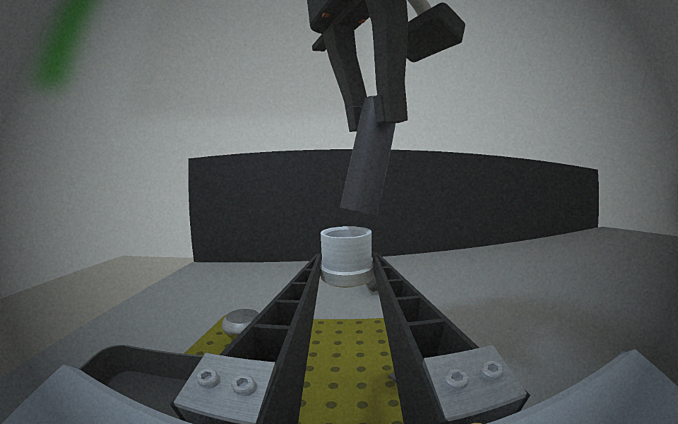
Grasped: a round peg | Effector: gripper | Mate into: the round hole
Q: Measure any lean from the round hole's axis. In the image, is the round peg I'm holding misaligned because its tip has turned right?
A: No
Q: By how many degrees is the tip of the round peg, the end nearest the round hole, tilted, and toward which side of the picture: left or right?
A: 14° to the left
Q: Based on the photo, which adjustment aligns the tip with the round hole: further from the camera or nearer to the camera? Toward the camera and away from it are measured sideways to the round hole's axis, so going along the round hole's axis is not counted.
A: Nearer
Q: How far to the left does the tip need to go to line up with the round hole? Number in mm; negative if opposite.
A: 7.0
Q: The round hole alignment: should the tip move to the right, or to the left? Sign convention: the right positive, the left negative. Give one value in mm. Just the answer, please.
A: -7.0
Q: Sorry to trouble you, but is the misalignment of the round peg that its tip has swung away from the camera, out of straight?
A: No
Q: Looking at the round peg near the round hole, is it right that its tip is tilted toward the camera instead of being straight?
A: Yes
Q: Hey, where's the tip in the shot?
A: (358, 211)
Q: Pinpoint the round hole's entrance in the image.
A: (346, 231)
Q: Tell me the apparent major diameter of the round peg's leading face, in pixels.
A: 38 px
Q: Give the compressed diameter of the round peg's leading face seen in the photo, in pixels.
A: 1 px
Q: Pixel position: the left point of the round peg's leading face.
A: (339, 207)
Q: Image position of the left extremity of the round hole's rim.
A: (325, 232)
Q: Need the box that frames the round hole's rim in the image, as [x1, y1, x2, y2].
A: [325, 227, 366, 236]
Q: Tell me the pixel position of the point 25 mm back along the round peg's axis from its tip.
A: (367, 168)
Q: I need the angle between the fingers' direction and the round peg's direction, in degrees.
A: 23 degrees
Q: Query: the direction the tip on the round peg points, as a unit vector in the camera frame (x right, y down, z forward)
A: [-0.22, 0.98, 0.00]
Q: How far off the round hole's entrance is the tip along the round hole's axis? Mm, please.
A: 9.0 mm
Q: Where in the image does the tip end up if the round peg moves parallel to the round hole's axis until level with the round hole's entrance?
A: (358, 227)
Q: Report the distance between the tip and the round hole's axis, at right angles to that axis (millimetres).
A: 11.9 mm
